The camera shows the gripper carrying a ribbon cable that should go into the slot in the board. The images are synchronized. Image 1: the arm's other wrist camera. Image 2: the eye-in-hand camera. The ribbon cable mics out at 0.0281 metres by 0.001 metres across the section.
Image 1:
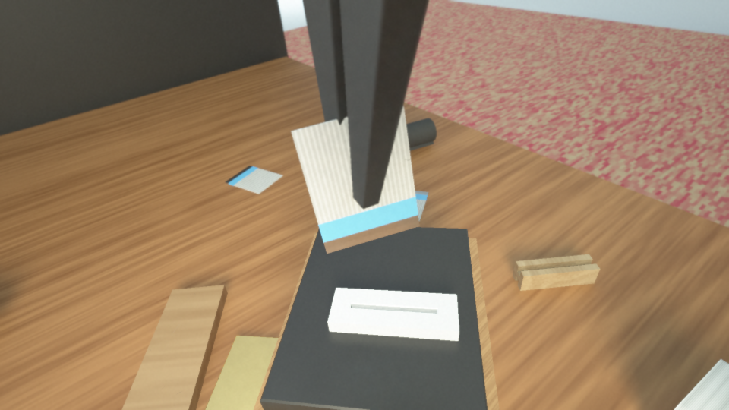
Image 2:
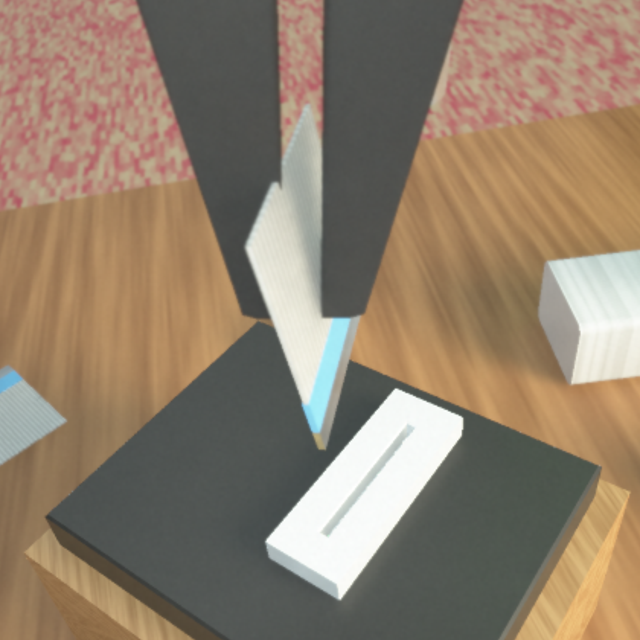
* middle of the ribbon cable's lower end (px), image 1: [373, 238]
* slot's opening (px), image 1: [393, 308]
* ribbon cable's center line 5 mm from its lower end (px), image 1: [370, 224]
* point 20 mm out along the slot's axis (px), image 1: [391, 265]
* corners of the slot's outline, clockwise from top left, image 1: [351, 303], [437, 308], [437, 312], [350, 307]
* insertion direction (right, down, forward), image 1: [0.08, 0.79, 0.60]
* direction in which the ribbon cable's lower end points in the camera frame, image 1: [0.19, 0.83, 0.52]
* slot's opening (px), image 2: [369, 475]
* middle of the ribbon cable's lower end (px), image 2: [342, 373]
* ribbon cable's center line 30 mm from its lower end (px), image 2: [294, 215]
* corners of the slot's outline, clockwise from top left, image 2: [407, 422], [415, 426], [327, 536], [319, 531]
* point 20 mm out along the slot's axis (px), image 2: [364, 399]
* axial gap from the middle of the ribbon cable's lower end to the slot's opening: 30.3 mm
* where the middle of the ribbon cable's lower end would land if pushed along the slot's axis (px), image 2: [353, 495]
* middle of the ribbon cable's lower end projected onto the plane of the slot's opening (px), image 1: [378, 306]
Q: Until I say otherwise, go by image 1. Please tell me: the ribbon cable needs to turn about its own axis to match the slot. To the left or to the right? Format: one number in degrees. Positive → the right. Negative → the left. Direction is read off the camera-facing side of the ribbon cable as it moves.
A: -22
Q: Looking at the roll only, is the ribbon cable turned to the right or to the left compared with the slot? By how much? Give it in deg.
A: right, 22 deg
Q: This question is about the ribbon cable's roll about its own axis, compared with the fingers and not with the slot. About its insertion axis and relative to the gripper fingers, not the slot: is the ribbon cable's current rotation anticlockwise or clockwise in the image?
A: clockwise
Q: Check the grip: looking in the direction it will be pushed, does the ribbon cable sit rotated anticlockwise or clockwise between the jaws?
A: It sits rotated clockwise between the jaws.
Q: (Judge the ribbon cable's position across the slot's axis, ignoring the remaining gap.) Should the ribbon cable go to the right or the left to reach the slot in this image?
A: The right
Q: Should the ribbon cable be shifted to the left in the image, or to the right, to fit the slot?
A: It should be shifted to the right.
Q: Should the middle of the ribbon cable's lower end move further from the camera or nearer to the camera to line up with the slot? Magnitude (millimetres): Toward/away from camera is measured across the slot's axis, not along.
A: nearer, 0.8 mm
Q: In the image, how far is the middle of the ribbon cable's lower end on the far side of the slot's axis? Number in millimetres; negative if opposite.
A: 0.8
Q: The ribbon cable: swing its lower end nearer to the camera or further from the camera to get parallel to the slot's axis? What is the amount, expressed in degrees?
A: further, 5 deg
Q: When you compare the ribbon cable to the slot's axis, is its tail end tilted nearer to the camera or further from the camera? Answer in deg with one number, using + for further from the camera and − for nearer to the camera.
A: 5
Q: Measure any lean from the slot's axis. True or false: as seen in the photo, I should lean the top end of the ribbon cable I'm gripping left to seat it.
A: False
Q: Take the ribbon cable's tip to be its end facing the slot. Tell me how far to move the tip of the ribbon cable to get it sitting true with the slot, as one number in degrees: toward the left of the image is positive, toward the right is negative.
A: 6°
